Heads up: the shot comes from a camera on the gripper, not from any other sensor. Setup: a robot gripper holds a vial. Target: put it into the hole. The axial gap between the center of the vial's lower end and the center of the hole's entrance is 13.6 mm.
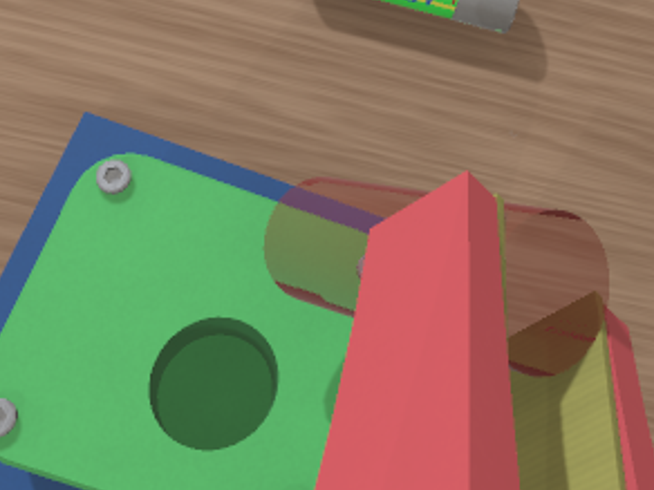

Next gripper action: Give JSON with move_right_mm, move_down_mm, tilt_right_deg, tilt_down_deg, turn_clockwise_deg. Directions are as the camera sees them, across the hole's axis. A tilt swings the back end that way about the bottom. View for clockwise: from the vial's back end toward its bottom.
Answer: {"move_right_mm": -13.6, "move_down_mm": 21.0, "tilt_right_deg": -26, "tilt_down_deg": -15, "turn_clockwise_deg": 0}
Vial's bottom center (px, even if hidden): (316, 238)
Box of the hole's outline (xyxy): [148, 317, 278, 450]
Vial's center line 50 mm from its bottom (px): (512, 283)
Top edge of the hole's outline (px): (221, 317)
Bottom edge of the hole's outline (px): (207, 450)
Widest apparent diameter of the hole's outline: 138 px
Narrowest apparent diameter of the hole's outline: 124 px
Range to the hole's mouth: 19.5 cm
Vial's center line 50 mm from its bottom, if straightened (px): (348, 158)
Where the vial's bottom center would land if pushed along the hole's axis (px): (310, 253)
